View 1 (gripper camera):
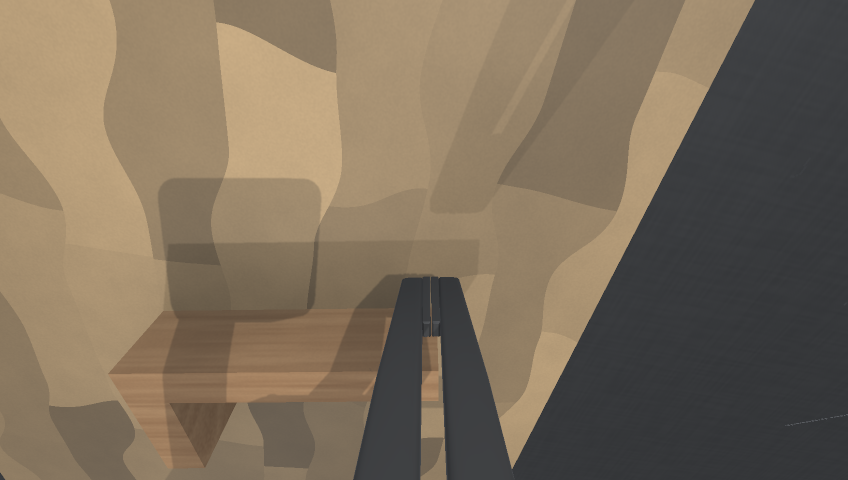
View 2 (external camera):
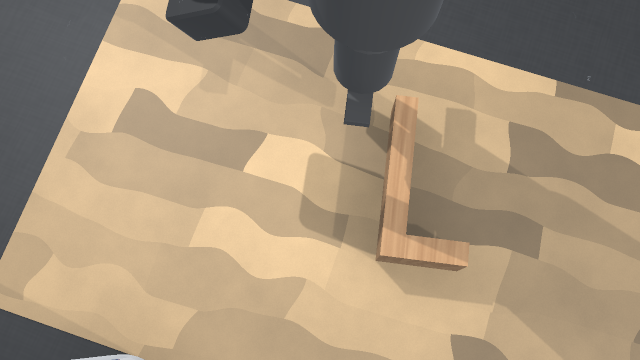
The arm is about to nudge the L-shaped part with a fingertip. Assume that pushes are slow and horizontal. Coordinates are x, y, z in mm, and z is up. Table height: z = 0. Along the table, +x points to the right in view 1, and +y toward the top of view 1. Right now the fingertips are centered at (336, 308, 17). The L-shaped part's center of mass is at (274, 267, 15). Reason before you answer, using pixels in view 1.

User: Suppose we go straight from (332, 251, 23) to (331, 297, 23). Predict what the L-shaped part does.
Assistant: Center of mass: (261, 367)
Path: (418, 414) to (414, 320)
Looking along the push, its line passes 57 mm right of the center of mass.
Pushing on the right turns it counterclockwise.
Answer: It slides, and turns counterclockwise by about 25° (seen from above).
